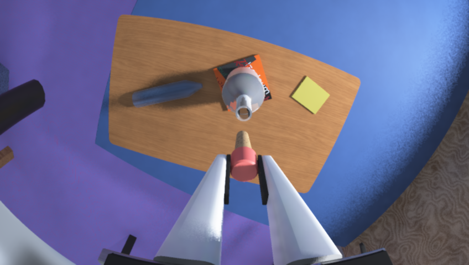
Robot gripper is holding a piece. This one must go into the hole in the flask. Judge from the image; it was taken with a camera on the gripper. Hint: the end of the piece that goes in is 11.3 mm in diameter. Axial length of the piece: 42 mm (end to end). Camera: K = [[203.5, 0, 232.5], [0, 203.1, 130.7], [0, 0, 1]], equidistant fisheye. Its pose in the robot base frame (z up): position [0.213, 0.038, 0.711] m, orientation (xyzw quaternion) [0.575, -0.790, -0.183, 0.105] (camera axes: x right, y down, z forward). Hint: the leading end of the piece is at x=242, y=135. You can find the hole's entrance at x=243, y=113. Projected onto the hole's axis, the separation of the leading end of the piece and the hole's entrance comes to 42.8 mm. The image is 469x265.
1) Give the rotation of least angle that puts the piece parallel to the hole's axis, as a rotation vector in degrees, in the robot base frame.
[-1, 3, 0]
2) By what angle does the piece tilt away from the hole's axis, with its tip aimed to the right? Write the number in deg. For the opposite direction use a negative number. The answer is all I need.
-1.6
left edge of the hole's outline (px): x=237, y=113
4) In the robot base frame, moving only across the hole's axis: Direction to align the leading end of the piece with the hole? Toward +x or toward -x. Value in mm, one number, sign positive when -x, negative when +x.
-1.8
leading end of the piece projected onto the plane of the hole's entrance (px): x=242, y=115
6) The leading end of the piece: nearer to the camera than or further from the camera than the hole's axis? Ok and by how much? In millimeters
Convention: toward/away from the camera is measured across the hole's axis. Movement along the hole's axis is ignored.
2.3 mm further
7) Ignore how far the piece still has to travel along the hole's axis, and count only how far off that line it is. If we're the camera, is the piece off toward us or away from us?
away from us
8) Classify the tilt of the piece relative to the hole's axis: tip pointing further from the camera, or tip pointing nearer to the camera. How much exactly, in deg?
2.7° nearer
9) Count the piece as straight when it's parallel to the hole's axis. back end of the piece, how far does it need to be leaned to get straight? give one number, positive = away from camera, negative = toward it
-2.7°
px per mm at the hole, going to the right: 1.1
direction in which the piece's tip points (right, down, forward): [0.01, -0.45, 0.89]
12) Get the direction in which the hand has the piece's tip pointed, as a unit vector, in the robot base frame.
[0.05, 0.01, -1.00]
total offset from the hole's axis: 2.6 mm
